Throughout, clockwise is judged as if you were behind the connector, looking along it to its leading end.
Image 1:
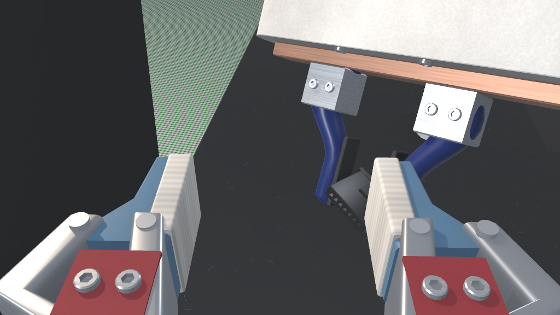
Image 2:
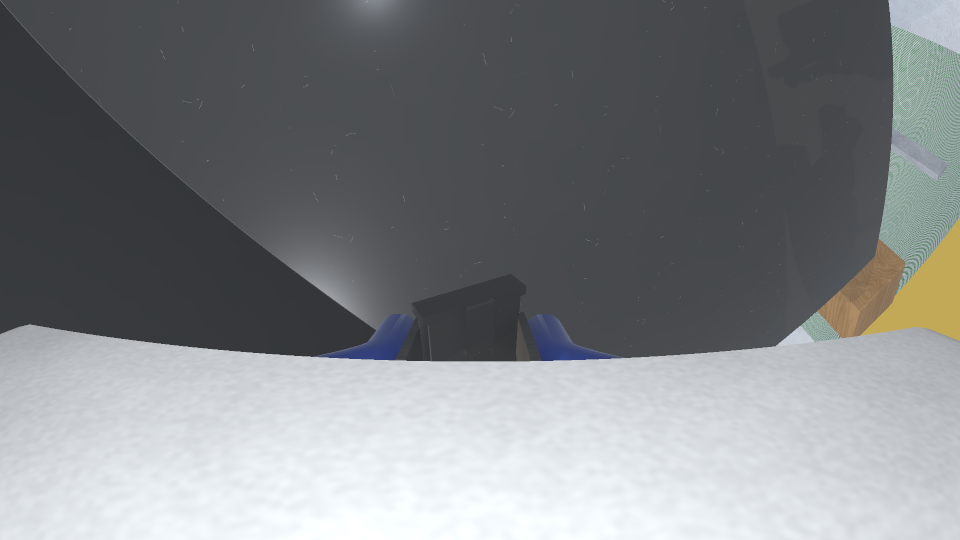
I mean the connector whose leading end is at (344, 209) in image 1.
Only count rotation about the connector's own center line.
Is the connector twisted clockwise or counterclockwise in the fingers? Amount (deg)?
counterclockwise, 30°
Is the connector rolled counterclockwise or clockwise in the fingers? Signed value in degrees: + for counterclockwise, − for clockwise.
30
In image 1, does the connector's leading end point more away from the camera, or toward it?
toward
